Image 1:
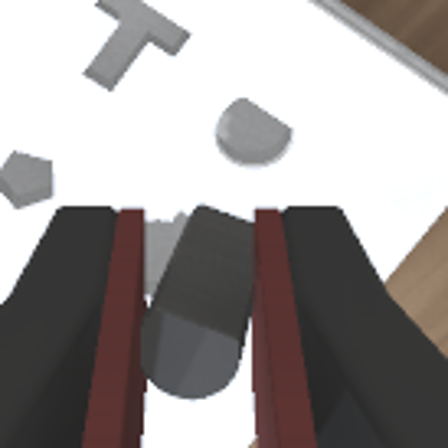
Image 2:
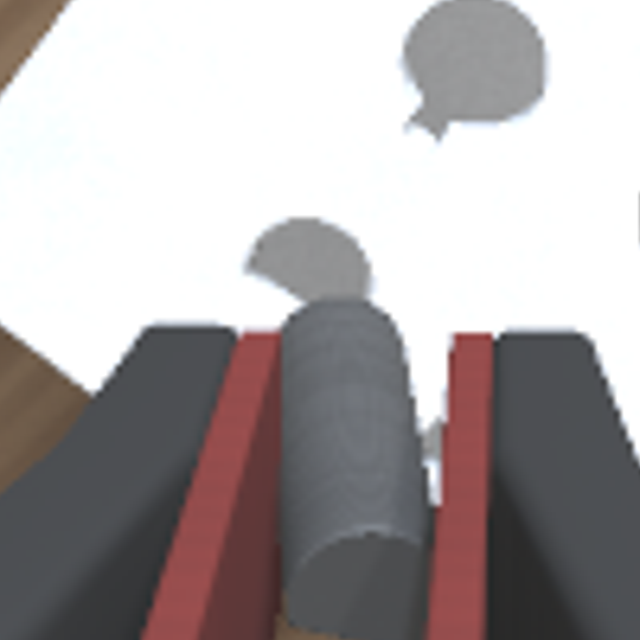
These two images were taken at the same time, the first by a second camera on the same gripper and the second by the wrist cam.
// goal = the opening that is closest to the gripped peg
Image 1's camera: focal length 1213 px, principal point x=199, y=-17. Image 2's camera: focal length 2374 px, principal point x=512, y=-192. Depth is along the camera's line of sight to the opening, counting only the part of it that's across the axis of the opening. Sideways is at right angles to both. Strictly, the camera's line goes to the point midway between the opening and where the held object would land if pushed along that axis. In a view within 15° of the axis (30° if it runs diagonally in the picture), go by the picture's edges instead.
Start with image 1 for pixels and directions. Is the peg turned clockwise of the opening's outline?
No.
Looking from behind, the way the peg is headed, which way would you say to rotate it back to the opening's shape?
Clockwise.
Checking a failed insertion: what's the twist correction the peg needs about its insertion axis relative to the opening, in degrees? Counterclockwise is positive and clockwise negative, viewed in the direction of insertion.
-18°
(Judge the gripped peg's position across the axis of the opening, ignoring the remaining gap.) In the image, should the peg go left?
No
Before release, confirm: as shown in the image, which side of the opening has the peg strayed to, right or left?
Left
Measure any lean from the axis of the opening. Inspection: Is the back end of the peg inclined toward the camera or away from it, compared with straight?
The back end is inclined 12° toward the camera.
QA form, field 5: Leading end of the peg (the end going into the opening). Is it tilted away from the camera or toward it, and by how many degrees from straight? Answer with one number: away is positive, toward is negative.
12°
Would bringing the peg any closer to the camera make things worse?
No
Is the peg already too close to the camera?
No
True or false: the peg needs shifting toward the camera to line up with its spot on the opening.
True
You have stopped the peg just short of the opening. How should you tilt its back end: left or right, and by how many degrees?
Right, 10°
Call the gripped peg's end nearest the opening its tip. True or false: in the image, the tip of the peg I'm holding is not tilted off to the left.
True
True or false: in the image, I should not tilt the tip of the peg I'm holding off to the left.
False
